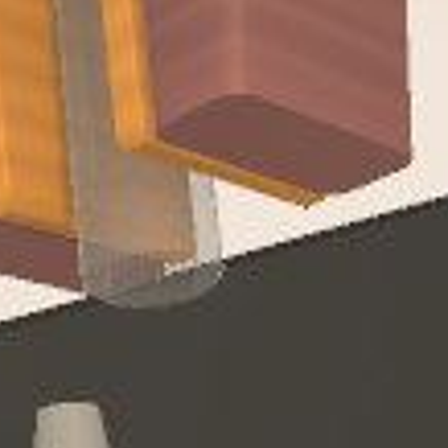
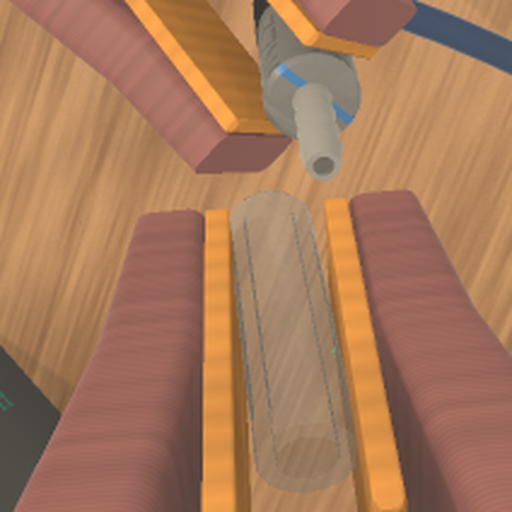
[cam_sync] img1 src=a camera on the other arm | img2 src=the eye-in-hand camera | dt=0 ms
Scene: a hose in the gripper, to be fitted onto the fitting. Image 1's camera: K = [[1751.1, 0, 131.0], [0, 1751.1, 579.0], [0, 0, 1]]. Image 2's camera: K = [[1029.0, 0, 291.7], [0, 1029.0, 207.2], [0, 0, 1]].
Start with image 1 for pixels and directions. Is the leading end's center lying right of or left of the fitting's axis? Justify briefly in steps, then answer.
Leading end at (153,280), fitting at (67,411)
Gap along the axis ≈ 6.2 mm
Pushed straight on, it lands at (164,387)
Its miss has a component of 99.2 px right
Scale that way ≈ 18.09 px/mm
Offset = 99.2 / 18.09 = 5.5 mm
=> Right

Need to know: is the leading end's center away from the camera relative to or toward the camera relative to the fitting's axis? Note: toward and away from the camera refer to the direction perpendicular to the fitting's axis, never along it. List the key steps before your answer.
Image 1: leading end at (153,280), fitting at (67,411)
Image 2: leading end at (269,222), fitting at (323,166)
Let g be the gap along the axis, d the offset away from image 1's camera, and s the offset to the right in image 1
s ≈ 5.5 mm
In image 1 it looks 6.7 mm out along the axis: 0.96 g - 0.27 d + 0.01 s = 6.7
In image 2 it looks 4.3 mm out along the axis: 0.53 g + 0.66 d + 0.53 s = 4.3
Solving: g = 6.1 mm, d = -2.8 mm
=> Toward

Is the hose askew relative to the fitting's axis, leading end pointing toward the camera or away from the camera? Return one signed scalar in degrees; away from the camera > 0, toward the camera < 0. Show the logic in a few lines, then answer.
Leading end at (153,280)
10 mm back along its center line: (136,117)
If it were straight, that would be at (134,110)
The difference has a component of 6.5 px away from the camera
At about 7.74 px/mm, that's 6.5 / 7.74 = 0.8 mm
Its back end leans asin(0.8 / 10) = 5° that way, so its leading end points toward the camera
=> -5
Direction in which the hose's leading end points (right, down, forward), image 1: [0.09, 0.96, -0.26]
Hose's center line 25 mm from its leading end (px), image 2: (303,425)
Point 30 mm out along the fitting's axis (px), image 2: (359,376)
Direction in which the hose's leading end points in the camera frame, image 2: [-0.12, -0.61, 0.79]
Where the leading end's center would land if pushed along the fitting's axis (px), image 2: (266,186)

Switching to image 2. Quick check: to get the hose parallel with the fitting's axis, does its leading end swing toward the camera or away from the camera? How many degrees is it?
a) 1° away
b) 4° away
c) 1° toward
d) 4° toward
b
